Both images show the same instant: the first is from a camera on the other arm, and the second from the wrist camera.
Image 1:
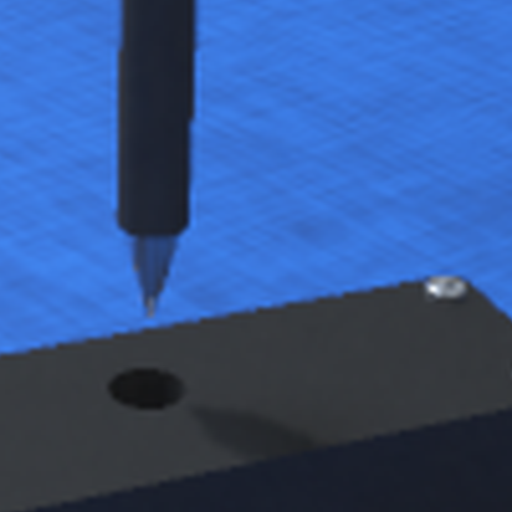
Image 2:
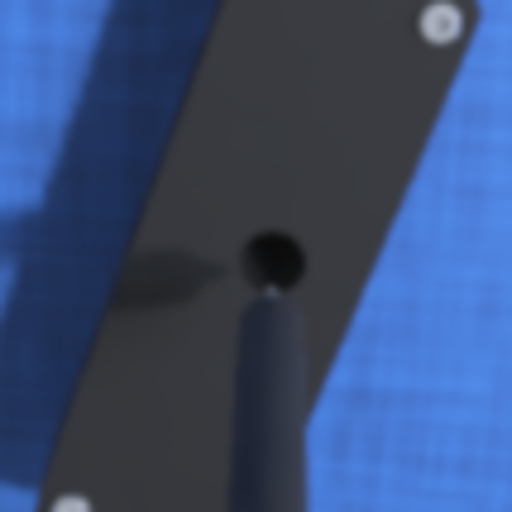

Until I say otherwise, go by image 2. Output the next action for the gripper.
It's lined up and straight, so guide it straight in.
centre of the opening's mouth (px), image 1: (147, 388)
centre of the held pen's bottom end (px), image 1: (150, 315)
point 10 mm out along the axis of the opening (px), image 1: (149, 321)
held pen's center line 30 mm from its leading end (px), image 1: (156, 96)
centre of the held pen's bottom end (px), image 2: (272, 290)
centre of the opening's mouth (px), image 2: (272, 262)
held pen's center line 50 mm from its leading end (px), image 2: (269, 445)
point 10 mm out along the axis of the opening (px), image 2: (271, 287)
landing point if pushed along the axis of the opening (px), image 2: (273, 264)
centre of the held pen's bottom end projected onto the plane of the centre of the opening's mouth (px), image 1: (148, 387)
